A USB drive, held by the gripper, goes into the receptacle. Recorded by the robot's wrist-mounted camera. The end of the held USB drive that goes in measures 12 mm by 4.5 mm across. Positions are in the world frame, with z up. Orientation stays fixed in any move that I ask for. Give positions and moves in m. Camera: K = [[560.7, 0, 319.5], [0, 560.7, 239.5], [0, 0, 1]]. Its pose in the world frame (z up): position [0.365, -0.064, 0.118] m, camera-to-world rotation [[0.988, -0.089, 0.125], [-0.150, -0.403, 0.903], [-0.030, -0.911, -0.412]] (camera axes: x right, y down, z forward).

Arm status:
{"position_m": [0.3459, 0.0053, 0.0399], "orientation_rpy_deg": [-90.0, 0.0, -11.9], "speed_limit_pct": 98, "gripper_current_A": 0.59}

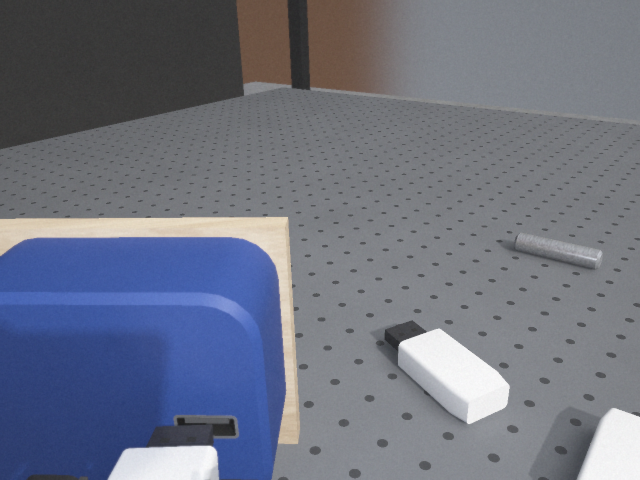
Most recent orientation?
[-90.0, 0.0, -11.9]
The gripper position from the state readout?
[0.3459, 0.0053, 0.0399]
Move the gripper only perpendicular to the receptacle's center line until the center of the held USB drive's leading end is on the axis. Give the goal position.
[0.3498, 0.0045, 0.0399]
